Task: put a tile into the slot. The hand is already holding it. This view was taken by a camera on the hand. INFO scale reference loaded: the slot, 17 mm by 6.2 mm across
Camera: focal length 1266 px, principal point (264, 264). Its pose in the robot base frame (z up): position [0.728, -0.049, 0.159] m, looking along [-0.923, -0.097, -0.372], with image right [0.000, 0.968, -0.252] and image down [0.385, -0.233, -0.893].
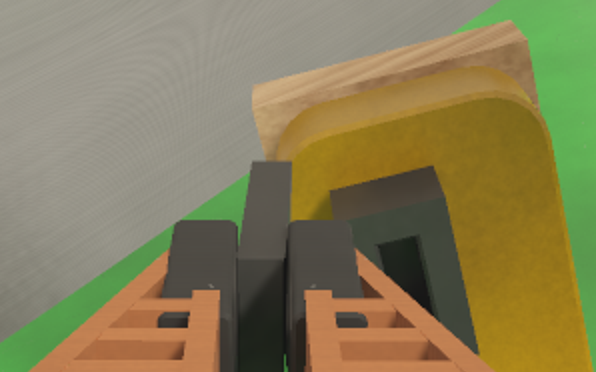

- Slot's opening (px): (408, 290)
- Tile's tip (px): (271, 213)
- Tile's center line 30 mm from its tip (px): (263, 296)
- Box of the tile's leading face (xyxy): [252, 160, 291, 264]
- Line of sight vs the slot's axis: 25°
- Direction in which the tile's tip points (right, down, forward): [0.04, -0.39, 0.92]
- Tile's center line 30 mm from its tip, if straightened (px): (273, 293)
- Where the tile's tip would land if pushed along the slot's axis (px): (271, 195)
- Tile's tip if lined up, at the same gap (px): (414, 311)

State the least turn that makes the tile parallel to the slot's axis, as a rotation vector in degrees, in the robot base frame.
[0, 0, 3]

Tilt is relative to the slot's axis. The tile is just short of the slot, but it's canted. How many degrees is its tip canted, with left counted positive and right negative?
-3°

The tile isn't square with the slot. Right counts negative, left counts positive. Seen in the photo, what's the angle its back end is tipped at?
3°

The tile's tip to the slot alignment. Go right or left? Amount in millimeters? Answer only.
Right, 19.3 mm

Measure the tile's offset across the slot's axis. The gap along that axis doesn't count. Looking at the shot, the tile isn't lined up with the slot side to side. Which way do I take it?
Right

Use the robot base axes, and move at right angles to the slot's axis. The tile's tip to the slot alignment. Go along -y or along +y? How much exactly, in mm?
+y, 17.4 mm

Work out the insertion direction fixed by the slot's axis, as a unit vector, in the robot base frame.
[-1.00, 0.00, 0.00]

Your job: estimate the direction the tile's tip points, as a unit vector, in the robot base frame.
[-1.00, 0.04, 0.00]

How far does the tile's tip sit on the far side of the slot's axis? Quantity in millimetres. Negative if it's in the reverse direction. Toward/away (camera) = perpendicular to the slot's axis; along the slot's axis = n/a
-19.8

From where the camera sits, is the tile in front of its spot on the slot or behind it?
in front

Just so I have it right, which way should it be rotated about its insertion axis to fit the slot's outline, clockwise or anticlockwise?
Anticlockwise

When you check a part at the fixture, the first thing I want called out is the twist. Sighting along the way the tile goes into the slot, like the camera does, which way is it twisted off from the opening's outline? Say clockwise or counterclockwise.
clockwise
